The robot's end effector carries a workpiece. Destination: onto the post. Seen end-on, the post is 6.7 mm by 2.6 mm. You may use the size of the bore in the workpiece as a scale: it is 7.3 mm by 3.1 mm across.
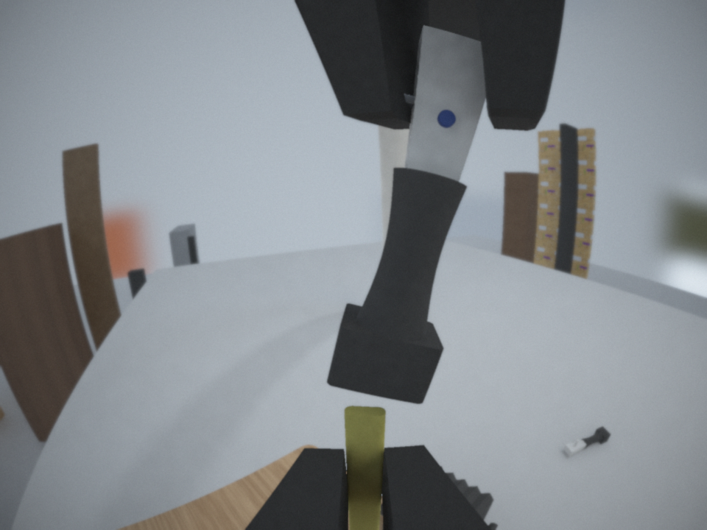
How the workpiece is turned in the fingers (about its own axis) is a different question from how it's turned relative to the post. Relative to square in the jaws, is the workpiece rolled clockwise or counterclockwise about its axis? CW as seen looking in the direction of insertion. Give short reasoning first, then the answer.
Across its leading end, its midline runs from (330, 368) to (419, 387)
Square in the fingers, that would run from (336, 360) to (417, 396)
So it's rolled about 24° counterclockwise
So: Counterclockwise
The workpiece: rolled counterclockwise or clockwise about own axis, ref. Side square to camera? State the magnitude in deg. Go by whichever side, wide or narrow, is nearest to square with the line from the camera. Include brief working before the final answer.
Across its leading end, its midline runs from (330, 368) to (419, 387)
Square to the camera, that would run from (331, 365) to (419, 390)
So it's rolled about 8° counterclockwise
So: Counterclockwise, 8 deg
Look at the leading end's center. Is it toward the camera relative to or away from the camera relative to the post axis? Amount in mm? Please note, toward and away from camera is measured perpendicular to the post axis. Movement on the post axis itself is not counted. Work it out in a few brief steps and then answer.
Leading end at (375, 378), post at (364, 410)
Gap along the axis ≈ 4.8 mm
Pushed straight on, it lands at (375, 402)
Its miss has a component of 8.9 px away from the camera
Scale that way ≈ 3.48 px/mm
Offset = 8.9 / 3.48 = 2.6 mm
So: Away, 2.6 mm
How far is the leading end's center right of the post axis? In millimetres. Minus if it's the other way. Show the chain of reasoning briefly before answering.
Leading end at (375, 378), post at (364, 410)
Gap along the axis ≈ 4.8 mm
Pushed straight on, it lands at (375, 402)
Its miss has a component of 10.2 px right
Scale that way ≈ 6.09 px/mm
Offset = 10.2 / 6.09 = 1.7 mm
So: 1.7
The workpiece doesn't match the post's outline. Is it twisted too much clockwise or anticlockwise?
anticlockwise
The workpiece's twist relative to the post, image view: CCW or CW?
CCW
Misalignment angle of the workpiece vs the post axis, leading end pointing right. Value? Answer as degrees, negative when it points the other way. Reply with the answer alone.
-14
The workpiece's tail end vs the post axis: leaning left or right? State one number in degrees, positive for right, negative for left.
14
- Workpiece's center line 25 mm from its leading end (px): (418, 225)
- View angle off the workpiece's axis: 59 deg
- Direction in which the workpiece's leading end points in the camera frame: [-0.22, 0.95, 0.20]
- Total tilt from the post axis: 14 deg
